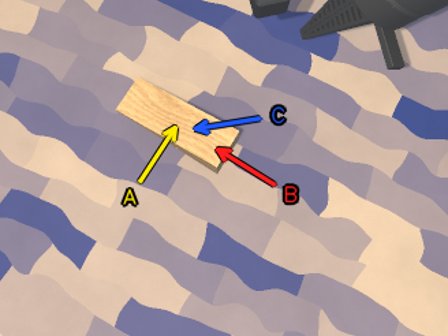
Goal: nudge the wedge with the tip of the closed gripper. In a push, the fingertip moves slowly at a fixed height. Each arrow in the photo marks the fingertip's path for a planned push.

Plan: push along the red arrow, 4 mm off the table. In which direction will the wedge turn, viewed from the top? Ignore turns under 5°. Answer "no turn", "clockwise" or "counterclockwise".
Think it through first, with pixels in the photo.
The push goes from (274, 184) to (218, 149).
In the photo, it goes mostly left.
The center of mass is at (190, 130).
The push's line passes through the center of mass.
Pushing left, through the center of mass, slides it with almost no turn.
Answer: no turn
